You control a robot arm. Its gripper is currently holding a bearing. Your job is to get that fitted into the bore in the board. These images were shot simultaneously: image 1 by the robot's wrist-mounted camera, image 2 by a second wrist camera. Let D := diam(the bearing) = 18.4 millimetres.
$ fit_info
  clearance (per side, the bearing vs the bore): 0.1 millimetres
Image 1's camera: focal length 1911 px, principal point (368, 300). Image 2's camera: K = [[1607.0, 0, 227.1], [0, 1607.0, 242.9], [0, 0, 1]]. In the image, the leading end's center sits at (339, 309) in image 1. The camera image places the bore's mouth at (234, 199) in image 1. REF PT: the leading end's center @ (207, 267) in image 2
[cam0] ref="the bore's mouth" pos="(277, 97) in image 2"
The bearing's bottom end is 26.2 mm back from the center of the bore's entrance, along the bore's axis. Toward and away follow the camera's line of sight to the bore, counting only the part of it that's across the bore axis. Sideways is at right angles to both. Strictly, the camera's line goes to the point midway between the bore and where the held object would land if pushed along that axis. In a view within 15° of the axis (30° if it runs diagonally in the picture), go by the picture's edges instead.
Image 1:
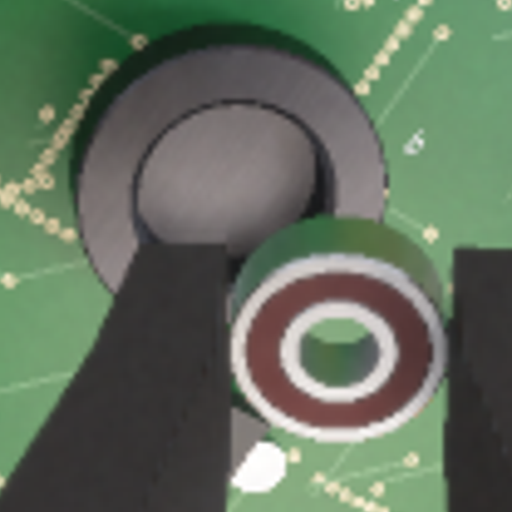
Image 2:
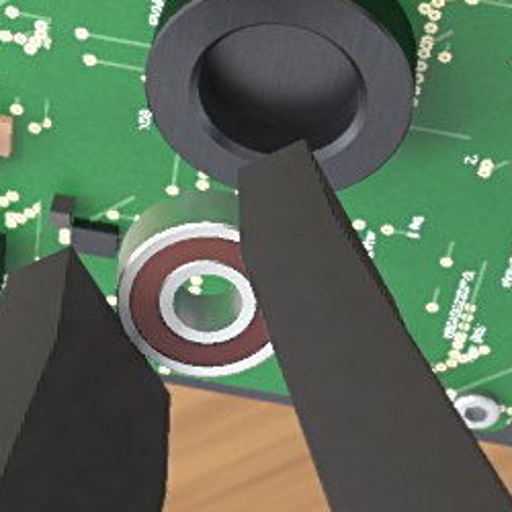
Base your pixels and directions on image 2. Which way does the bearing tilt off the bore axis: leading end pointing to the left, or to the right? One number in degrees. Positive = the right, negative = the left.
-6

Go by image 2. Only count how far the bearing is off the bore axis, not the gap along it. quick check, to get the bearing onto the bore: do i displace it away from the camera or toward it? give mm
toward the camera, 3.0 mm

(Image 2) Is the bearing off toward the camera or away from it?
away

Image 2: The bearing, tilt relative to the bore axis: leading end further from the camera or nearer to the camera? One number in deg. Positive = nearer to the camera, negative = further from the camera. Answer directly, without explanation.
-12

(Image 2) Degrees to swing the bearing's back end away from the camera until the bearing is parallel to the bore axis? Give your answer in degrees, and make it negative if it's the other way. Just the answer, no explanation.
12

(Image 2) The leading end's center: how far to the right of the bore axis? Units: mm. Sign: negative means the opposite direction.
-4.0

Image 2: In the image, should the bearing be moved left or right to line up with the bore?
Right
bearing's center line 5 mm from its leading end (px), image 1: (338, 341)
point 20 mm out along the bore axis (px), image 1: (269, 285)
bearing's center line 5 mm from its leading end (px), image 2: (207, 293)
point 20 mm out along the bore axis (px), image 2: (257, 213)
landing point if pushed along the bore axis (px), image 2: (239, 111)
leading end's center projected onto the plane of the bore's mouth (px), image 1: (285, 195)
